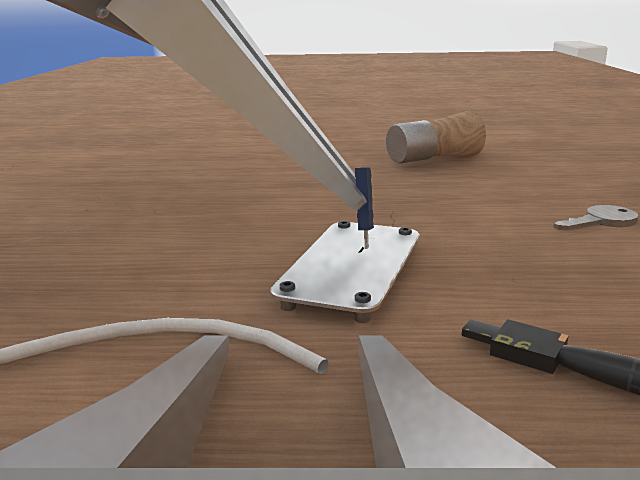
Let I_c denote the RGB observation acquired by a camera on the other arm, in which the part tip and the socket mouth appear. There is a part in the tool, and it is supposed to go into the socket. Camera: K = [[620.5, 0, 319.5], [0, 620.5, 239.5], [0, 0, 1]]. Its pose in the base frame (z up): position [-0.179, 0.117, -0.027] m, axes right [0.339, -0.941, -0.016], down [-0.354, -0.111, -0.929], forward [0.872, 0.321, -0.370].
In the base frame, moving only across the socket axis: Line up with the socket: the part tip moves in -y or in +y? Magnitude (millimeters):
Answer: +y, 3.1 mm

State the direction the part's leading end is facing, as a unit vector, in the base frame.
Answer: [-0.25, -0.14, -0.96]

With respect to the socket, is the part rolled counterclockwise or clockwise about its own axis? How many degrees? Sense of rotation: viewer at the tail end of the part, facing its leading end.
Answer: Hard to tell from this view: somewhere between 14° clockwise and 15° counterclockwise. A closer look or another angle would help.

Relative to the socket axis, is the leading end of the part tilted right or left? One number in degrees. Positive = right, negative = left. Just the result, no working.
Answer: 4

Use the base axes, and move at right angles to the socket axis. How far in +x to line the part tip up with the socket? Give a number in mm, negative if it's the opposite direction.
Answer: 4.0

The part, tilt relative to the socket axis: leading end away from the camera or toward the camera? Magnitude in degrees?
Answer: toward, 16°

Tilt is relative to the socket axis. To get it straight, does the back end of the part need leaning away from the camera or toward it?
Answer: Toward the camera

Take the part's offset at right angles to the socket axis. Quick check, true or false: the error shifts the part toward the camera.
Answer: True

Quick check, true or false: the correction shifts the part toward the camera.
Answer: False

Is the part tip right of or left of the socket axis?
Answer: right

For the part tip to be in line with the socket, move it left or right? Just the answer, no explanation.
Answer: left

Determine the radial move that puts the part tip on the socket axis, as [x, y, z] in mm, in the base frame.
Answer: [4.0, 3.1, 0.0]

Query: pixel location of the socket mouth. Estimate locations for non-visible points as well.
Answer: [361, 250]

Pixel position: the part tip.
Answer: [367, 248]

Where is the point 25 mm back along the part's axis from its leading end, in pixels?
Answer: [363, 176]

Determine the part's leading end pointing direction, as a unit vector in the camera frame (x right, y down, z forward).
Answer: [0.06, 0.99, 0.09]

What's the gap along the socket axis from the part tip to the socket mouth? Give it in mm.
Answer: 2.7 mm

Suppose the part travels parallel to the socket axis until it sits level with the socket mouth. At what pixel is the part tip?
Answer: [367, 255]
